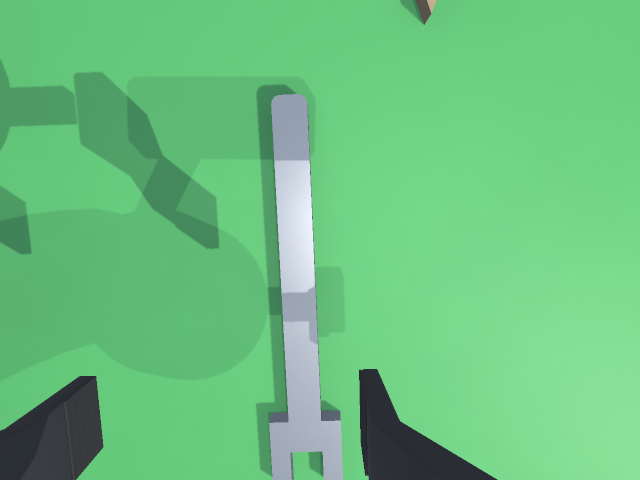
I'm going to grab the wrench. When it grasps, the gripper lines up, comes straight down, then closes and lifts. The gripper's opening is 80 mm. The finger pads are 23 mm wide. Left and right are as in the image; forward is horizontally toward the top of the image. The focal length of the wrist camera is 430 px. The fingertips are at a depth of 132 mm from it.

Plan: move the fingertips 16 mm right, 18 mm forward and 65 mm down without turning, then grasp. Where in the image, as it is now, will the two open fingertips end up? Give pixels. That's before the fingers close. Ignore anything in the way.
[206, 298] and [383, 293]

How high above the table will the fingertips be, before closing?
13 mm

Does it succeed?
No
